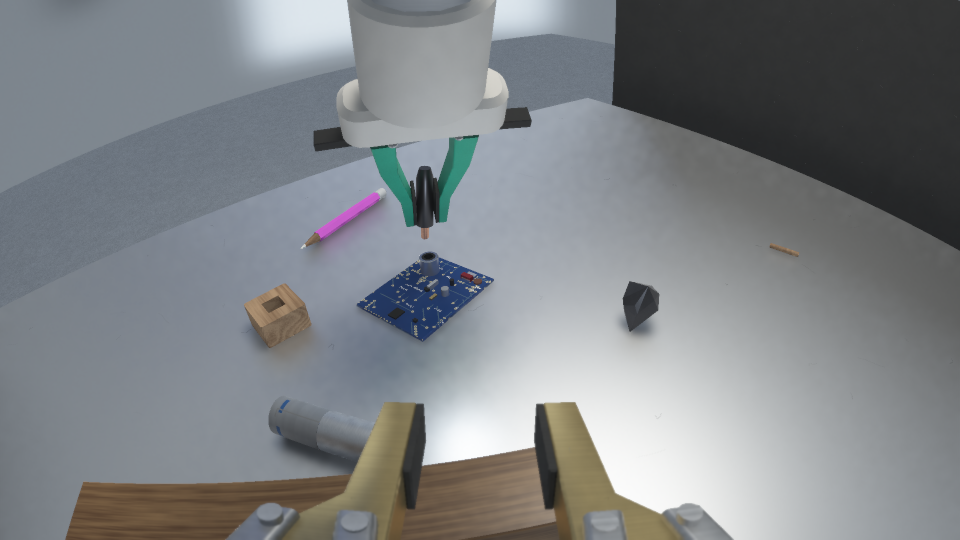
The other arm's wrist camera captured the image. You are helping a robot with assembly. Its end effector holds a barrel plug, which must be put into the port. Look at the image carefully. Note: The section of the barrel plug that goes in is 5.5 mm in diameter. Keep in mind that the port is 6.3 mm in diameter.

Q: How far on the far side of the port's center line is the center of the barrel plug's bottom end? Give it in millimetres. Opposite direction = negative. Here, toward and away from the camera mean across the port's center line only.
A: 4.0

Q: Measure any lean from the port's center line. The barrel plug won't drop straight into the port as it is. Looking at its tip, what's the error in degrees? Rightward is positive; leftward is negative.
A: -6°

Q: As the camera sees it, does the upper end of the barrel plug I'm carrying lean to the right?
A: Yes

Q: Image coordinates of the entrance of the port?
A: (428, 256)

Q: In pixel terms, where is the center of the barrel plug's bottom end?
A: (425, 238)

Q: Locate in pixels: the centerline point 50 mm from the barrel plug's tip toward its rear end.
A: (424, 170)

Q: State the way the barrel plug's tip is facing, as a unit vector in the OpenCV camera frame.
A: [-0.05, 0.83, 0.55]

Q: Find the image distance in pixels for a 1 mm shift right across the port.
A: 1.4

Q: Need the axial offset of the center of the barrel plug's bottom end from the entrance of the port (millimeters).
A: 12.9 mm

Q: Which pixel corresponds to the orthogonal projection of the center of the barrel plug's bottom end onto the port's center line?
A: (426, 240)

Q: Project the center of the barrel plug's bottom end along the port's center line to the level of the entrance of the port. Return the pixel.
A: (426, 253)
